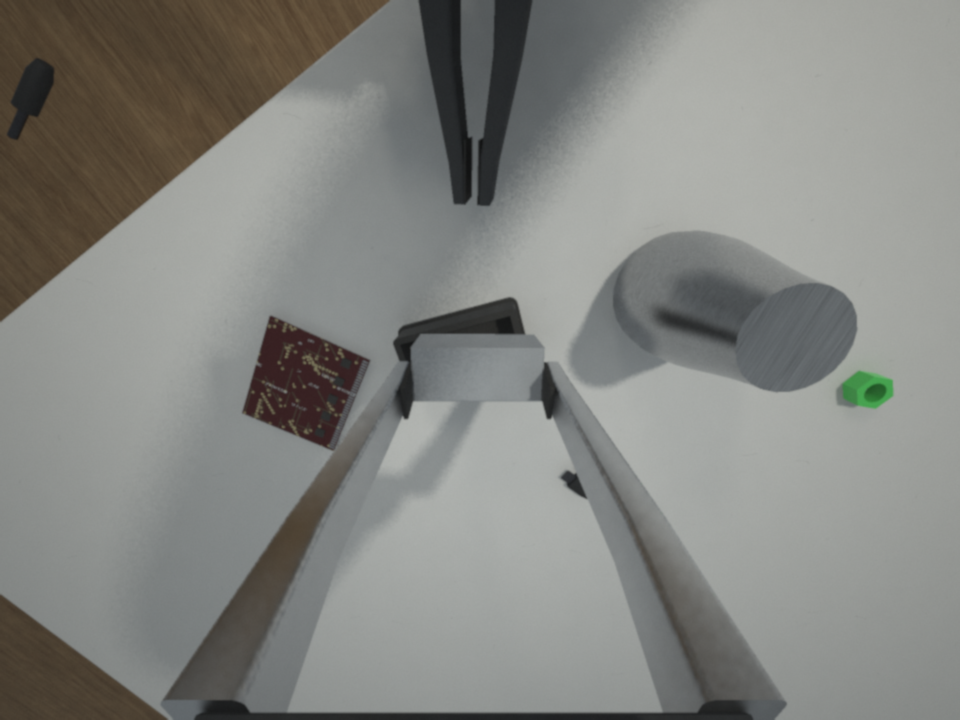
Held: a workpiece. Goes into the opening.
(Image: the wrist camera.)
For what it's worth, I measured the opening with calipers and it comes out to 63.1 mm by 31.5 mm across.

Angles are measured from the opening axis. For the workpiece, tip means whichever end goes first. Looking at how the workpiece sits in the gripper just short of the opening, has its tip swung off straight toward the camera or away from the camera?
Its tip has swung 5° away from the camera.
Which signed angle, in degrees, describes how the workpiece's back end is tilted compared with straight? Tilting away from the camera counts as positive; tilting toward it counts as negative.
-5°
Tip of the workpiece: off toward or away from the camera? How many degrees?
Away, 5°
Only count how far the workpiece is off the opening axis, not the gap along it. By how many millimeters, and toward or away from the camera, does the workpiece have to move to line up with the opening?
9.3 mm away from the camera.
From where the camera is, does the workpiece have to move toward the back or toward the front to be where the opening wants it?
back
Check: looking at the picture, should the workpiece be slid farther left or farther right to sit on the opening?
Farther left
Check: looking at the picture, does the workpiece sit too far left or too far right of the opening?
Too far right
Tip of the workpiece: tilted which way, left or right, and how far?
2° to the left
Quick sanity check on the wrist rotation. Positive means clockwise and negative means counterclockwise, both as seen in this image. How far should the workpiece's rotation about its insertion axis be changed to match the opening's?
-16°
